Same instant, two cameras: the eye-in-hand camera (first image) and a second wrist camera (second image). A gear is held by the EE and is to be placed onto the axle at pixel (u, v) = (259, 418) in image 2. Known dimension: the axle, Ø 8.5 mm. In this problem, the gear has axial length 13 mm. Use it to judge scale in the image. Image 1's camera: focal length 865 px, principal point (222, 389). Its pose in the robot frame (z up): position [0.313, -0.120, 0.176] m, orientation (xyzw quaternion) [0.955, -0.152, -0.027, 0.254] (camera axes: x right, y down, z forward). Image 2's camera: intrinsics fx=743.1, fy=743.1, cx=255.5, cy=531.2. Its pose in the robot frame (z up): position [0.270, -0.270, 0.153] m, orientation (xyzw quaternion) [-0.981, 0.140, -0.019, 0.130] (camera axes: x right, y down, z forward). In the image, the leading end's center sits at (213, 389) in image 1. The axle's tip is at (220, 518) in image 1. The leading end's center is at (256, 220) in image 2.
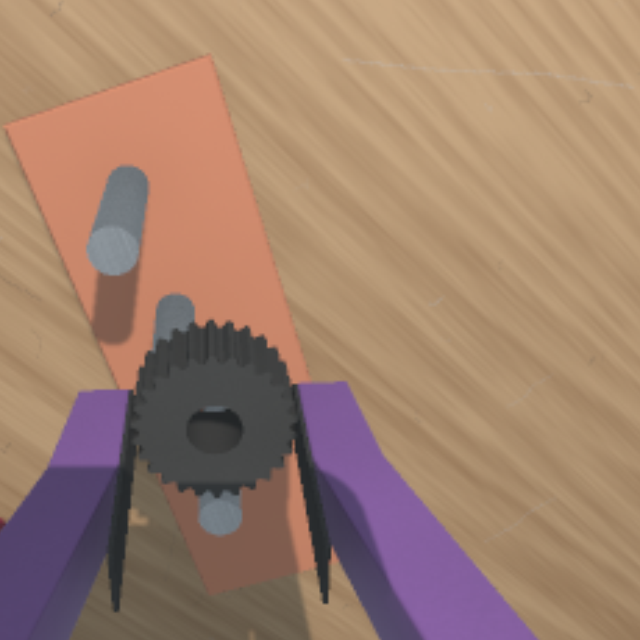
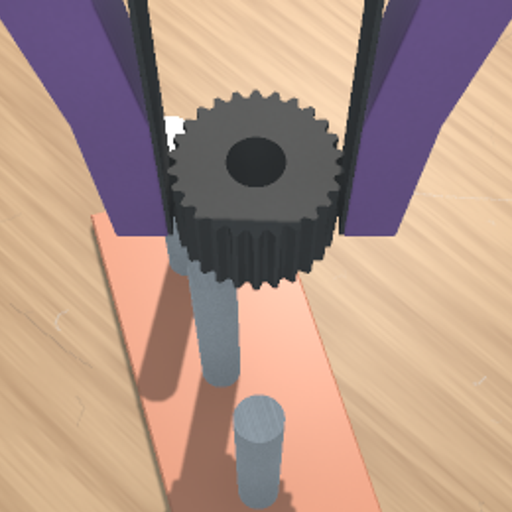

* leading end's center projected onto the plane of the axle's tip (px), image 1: (212, 371)
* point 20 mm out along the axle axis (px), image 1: (223, 588)
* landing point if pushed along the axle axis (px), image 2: (256, 244)
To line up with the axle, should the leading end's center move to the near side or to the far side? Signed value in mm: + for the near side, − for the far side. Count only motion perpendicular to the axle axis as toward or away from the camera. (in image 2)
32.9
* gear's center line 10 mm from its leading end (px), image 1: (214, 419)
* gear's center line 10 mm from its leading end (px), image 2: (256, 177)
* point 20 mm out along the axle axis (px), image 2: (259, 359)
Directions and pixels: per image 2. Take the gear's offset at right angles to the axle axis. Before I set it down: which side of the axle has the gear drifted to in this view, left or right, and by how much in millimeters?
Left, 0.6 millimeters
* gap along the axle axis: 6.4 mm
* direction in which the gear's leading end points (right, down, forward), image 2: [0.00, 0.26, 0.97]
